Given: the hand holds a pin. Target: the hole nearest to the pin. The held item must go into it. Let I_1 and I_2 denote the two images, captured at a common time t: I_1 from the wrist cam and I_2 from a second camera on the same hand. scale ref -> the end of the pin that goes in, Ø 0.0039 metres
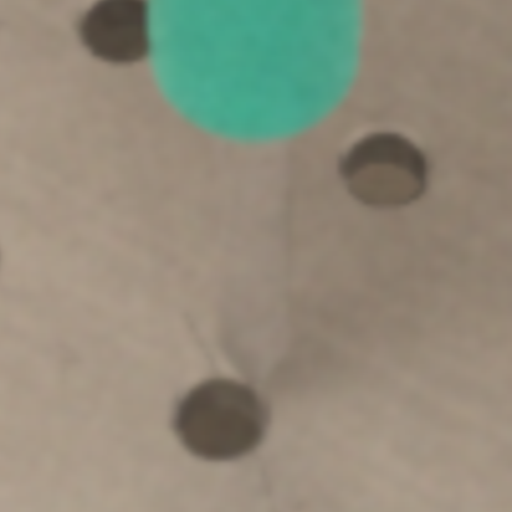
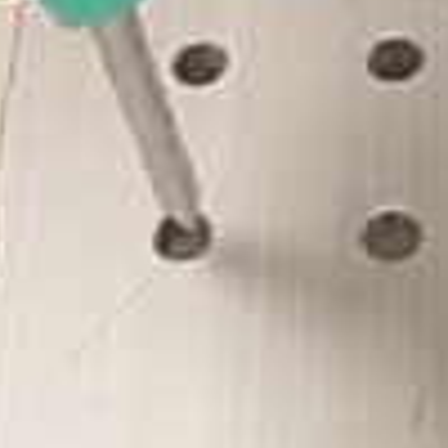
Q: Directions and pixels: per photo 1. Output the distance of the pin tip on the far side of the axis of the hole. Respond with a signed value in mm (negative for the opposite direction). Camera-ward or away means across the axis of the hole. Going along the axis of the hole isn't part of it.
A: 0.7

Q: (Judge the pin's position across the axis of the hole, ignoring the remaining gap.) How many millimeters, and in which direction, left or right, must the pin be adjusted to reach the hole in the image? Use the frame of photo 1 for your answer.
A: 1.8 mm, left

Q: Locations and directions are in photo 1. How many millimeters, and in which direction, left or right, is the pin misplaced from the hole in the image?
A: 1.8 mm, right
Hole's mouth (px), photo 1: [221, 414]
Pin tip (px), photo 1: [253, 381]
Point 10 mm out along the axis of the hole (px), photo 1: [219, 337]
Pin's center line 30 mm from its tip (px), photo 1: [254, 122]
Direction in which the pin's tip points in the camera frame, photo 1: [0.00, 0.57, 0.82]
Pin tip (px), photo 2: [191, 229]
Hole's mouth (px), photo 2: [182, 234]
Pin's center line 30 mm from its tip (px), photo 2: [116, 27]
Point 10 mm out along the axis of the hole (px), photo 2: [159, 173]
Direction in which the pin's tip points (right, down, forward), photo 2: [0.24, 0.67, 0.70]
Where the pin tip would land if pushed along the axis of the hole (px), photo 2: [197, 246]
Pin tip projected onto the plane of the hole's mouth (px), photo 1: [253, 402]
